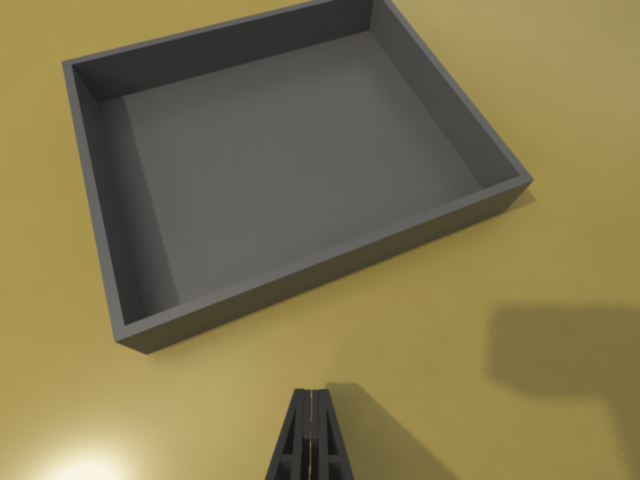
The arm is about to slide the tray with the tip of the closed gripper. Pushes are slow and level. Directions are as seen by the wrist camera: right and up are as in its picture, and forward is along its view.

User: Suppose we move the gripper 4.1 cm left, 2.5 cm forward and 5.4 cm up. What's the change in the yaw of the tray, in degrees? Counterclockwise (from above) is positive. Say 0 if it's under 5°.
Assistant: -13
